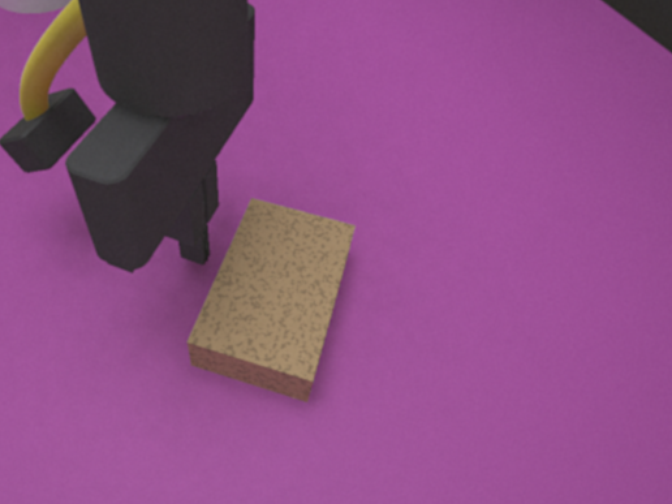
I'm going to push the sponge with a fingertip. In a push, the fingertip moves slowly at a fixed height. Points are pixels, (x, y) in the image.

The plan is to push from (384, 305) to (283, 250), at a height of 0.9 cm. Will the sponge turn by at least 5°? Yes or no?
Yes

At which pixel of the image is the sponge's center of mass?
(277, 292)
